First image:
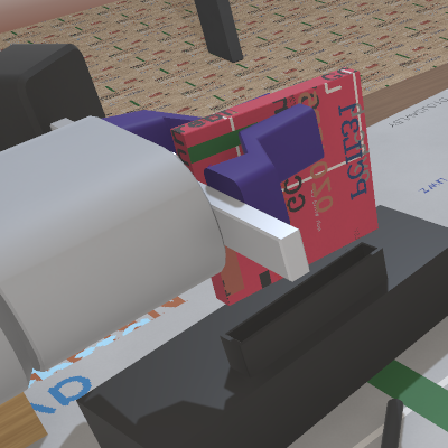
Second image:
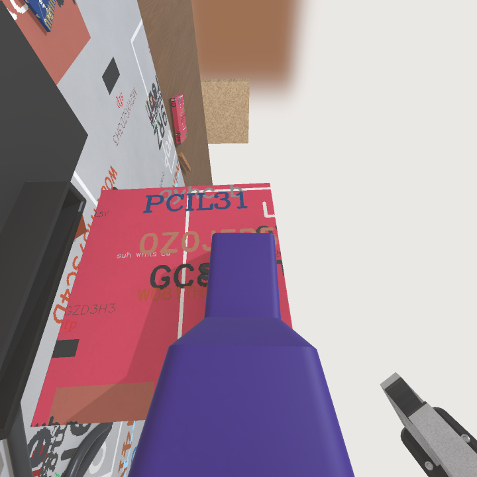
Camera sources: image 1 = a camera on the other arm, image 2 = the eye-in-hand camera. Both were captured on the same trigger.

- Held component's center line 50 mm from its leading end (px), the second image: (268, 275)
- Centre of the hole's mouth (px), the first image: (305, 288)
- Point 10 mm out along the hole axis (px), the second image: (80, 289)
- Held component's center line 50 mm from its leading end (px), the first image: (273, 110)
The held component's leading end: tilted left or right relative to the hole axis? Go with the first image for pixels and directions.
Left
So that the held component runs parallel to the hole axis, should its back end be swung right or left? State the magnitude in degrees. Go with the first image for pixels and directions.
Left, 2.6 degrees
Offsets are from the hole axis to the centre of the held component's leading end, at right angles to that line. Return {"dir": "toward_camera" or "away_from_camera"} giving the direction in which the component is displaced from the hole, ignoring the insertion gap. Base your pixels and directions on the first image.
{"dir": "away_from_camera"}
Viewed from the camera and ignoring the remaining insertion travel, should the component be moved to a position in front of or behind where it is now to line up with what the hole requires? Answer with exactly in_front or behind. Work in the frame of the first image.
in_front
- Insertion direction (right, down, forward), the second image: [-1.00, 0.00, 0.01]
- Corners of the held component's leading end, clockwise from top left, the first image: (216, 298), (365, 223), (378, 228), (229, 306)
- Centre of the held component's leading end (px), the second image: (80, 284)
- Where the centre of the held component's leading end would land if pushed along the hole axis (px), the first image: (308, 286)
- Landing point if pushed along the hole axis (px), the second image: (44, 284)
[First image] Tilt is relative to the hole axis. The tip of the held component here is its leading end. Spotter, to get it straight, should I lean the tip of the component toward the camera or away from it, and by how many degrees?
Away from the camera, 1.5°
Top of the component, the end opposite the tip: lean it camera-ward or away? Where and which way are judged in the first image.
Camera-ward
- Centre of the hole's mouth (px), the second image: (43, 289)
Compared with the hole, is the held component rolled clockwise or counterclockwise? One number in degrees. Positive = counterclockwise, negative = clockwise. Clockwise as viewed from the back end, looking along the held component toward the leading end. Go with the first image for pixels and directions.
-4.4
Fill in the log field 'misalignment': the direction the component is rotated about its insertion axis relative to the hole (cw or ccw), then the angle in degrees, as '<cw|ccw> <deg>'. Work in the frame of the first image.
cw 4.4
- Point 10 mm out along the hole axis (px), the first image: (299, 262)
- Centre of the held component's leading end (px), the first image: (302, 261)
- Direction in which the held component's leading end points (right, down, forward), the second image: [-1.00, 0.05, -0.02]
